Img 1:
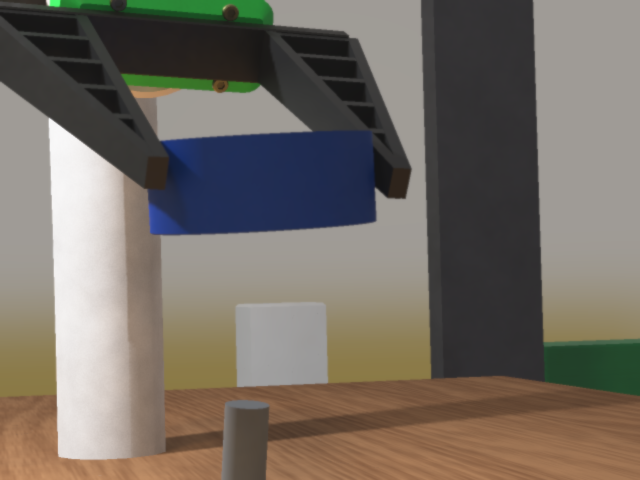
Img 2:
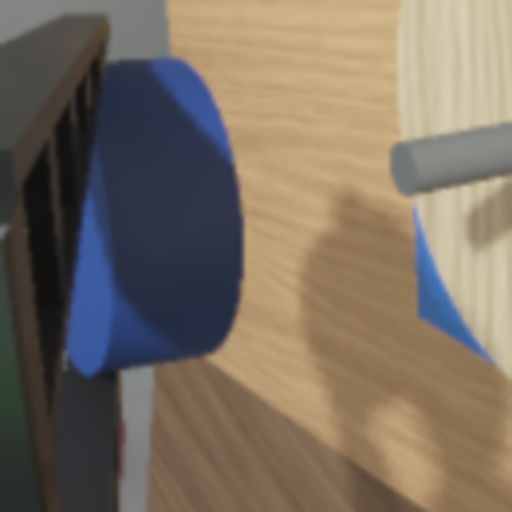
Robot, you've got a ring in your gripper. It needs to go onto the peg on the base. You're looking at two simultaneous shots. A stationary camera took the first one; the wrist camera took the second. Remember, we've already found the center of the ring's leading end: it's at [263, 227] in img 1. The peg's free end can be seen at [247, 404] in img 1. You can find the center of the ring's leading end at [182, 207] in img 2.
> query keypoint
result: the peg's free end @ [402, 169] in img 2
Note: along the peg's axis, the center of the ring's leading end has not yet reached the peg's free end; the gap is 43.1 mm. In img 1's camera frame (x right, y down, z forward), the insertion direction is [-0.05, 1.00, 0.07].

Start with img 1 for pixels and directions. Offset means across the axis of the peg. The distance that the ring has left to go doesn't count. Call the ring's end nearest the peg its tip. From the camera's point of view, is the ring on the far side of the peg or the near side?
The near side
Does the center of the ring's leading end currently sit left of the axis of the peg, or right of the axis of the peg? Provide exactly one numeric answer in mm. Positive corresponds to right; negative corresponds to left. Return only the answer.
1.9
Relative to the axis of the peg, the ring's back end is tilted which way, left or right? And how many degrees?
Left, 6 deg
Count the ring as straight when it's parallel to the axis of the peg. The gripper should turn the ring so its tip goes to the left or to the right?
So the tip goes to the left.
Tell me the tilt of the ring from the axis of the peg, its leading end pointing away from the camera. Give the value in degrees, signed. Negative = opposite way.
-1
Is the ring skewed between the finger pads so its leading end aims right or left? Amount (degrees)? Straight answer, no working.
Right, 5 deg
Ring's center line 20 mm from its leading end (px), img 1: [259, 143]
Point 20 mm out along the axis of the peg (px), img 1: [251, 322]
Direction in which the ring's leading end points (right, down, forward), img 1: [0.05, 1.00, 0.05]
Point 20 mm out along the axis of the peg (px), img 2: [307, 187]
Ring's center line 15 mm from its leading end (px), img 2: [101, 216]
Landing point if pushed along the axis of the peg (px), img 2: [396, 169]
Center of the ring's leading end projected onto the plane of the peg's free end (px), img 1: [255, 406]
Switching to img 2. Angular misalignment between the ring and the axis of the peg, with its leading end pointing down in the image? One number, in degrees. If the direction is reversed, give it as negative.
3
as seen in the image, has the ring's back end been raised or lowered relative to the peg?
it's been raised.
